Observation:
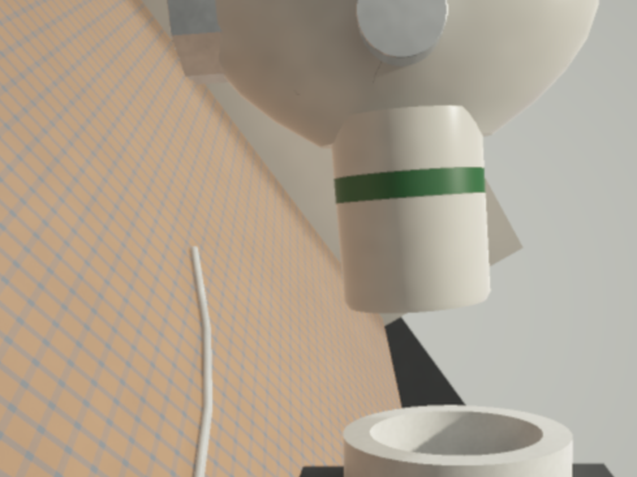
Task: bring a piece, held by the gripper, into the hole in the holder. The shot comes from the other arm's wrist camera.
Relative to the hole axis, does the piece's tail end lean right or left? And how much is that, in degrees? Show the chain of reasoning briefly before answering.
Leading end at [417, 301]
30 mm back along its center line: [402, 85]
If it were straight, that would be at [414, 88]
The difference has a component of 11.4 px left
At about 7.19 px/mm, that's 11.4 / 7.19 = 1.6 mm
Its tail end leans asin(1.6 / 30) = 3° that way, so its leading end points right
=> 3 deg left

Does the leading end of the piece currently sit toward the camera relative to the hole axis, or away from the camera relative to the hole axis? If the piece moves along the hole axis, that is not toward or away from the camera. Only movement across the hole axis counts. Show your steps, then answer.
Leading end at [417, 301], hole at [455, 430]
Gap along the axis ≈ 15.9 mm
Pushed straight in, it lands at [418, 410]
Its miss has a component of 19.6 px away from the camera
Scale that way ≈ 1.77 px/mm
Offset = 19.6 / 1.77 = 11.1 mm
=> away

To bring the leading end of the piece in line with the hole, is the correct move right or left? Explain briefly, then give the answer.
Leading end at [417, 301], hole at [455, 430]
Gap along the axis ≈ 15.9 mm
Pushed straight in, it lands at [418, 410]
Its miss has a component of 36.9 px left
Scale that way ≈ 7.32 px/mm
Offset = 36.9 / 7.32 = 5.0 mm
=> right

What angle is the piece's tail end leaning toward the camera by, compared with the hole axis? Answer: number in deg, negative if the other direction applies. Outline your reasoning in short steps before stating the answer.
Leading end at [417, 301]
30 mm back along its center line: [402, 85]
If it were straight, that would be at [414, 88]
The difference has a component of 4.7 px toward the camera
At about 1.91 px/mm, that's 4.7 / 1.91 = 2.5 mm
Its tail end leans asin(2.5 / 30) = 5° that way, so its leading end points away from the camera
=> +5

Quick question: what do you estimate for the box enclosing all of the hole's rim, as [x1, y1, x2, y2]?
[370, 410, 542, 455]

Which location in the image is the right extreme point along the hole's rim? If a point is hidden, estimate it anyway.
[542, 430]

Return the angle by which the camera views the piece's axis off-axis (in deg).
82

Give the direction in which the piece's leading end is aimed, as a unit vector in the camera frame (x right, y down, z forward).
[0.07, 0.99, 0.15]
